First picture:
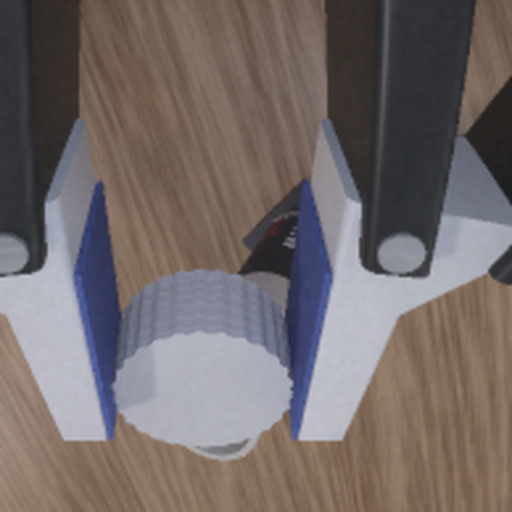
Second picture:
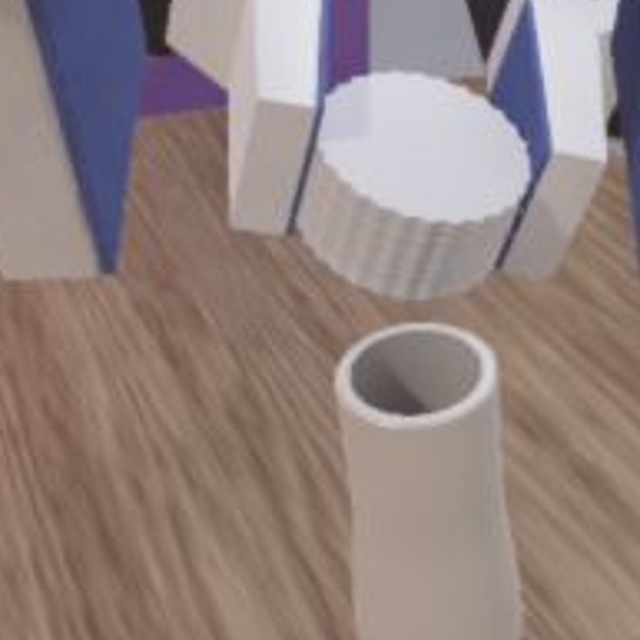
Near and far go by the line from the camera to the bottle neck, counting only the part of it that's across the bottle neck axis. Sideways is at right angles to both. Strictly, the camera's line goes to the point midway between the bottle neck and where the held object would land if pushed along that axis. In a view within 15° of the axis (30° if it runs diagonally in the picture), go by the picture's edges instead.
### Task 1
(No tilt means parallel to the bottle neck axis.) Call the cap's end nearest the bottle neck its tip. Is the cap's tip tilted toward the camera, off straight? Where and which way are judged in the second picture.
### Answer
No.
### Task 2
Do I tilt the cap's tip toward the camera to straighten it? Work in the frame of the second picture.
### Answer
Yes.
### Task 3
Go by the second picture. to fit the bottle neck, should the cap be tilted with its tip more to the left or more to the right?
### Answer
right
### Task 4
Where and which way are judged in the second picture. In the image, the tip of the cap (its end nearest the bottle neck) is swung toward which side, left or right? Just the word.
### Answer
left
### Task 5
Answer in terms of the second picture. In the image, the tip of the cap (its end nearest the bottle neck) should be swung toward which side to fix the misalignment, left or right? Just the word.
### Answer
right
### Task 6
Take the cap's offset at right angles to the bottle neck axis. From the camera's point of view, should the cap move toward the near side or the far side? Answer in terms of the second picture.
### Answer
Toward the near side.
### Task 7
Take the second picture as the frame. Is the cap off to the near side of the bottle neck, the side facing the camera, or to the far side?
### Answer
far
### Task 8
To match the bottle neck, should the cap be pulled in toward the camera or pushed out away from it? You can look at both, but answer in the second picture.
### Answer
Pulled in
